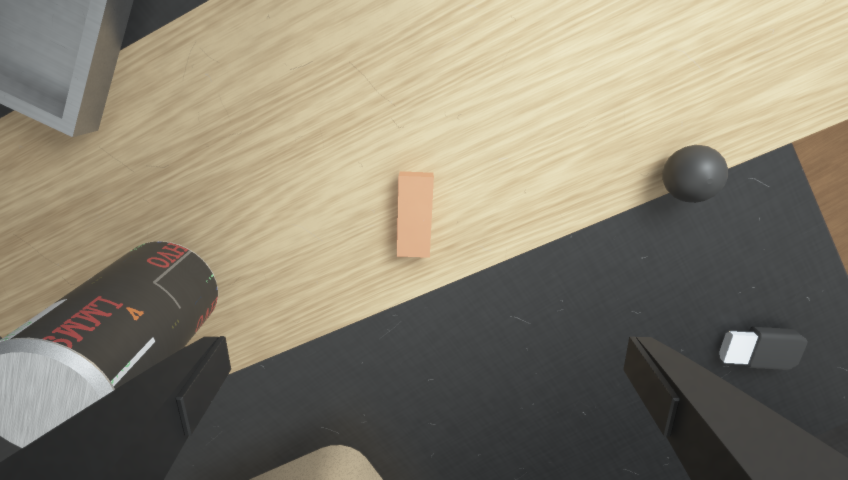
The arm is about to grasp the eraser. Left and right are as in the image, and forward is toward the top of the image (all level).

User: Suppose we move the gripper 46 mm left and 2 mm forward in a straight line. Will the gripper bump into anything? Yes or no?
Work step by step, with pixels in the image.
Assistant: Path of the gripper's tip: [426, 352] to [253, 347]
Height above the table: 188 mm to 188 mm
Nothing is in the way.
Answer: No
